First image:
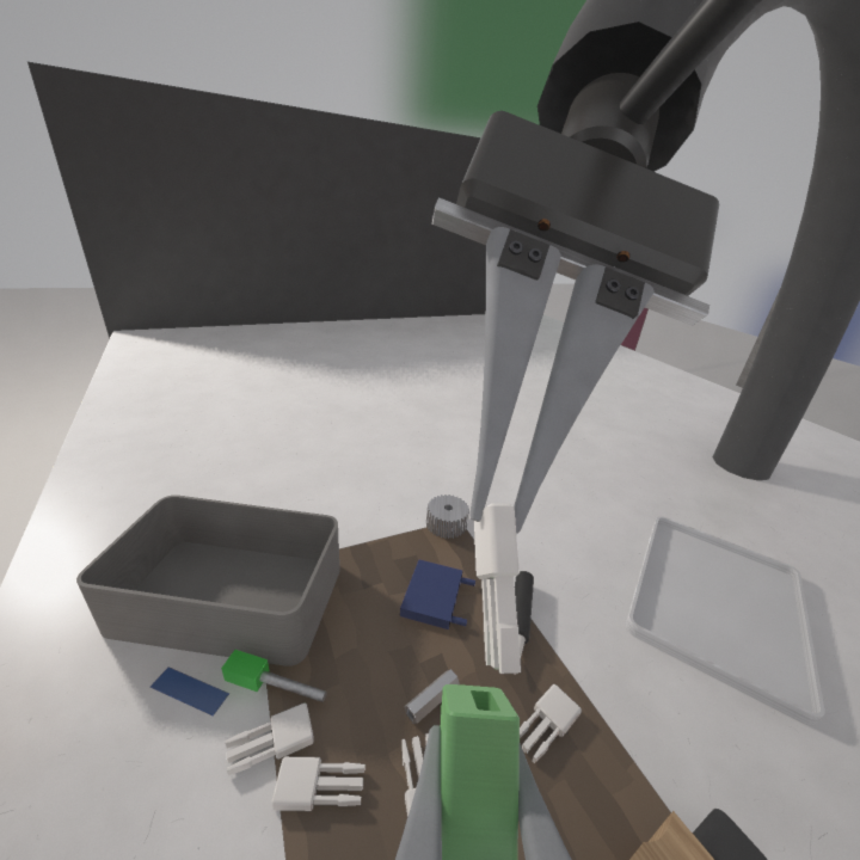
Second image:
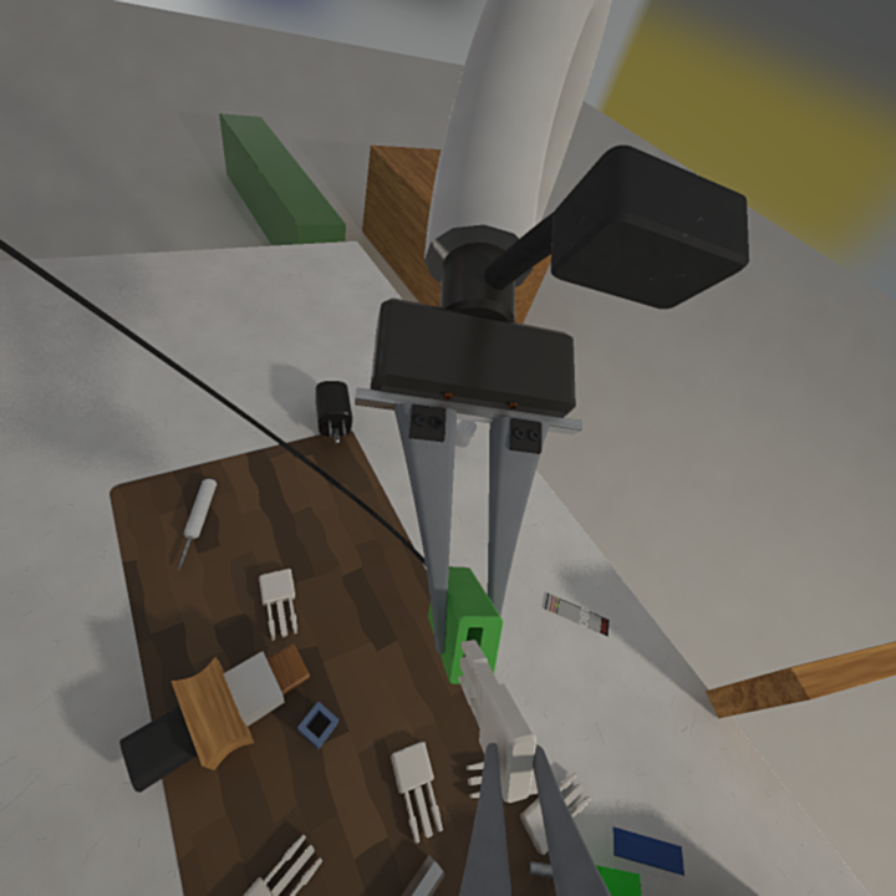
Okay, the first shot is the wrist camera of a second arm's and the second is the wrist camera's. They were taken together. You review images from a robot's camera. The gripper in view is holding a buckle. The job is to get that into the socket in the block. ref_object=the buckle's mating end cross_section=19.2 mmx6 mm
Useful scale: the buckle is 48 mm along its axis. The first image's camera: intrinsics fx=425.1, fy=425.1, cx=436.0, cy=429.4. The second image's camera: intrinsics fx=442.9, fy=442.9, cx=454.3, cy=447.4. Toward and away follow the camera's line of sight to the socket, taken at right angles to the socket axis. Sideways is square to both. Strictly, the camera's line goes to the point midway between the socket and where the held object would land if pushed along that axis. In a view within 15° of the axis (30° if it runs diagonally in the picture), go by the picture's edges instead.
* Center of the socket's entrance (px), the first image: x=484, y=700
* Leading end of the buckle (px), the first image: x=502, y=668
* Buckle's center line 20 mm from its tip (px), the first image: x=498, y=597
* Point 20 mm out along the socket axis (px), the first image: x=487, y=627
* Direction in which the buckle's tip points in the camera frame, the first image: [0.01, 0.93, -0.36]
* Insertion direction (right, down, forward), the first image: [-0.07, 0.95, -0.31]
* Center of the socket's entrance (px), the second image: x=472, y=649
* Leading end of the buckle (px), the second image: x=467, y=660
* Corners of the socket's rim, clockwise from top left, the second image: x=468, y=626, x=483, y=627, x=476, y=671, x=461, y=671
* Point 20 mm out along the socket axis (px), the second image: x=486, y=681
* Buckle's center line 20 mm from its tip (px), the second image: x=485, y=698
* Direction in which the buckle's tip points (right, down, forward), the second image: [-0.30, -0.23, 0.92]
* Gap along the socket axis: 9.1 mm
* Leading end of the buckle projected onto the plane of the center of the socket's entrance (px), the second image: x=461, y=646
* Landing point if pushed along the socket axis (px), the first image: x=501, y=702
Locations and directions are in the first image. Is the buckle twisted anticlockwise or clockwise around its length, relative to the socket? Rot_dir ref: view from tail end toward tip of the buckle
Anticlockwise
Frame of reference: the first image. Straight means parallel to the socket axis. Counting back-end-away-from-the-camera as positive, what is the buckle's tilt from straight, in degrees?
3 degrees
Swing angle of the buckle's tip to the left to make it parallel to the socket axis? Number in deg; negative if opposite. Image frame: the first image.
5
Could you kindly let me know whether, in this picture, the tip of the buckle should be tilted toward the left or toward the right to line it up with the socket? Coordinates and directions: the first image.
The tip should be tilted toward the left.
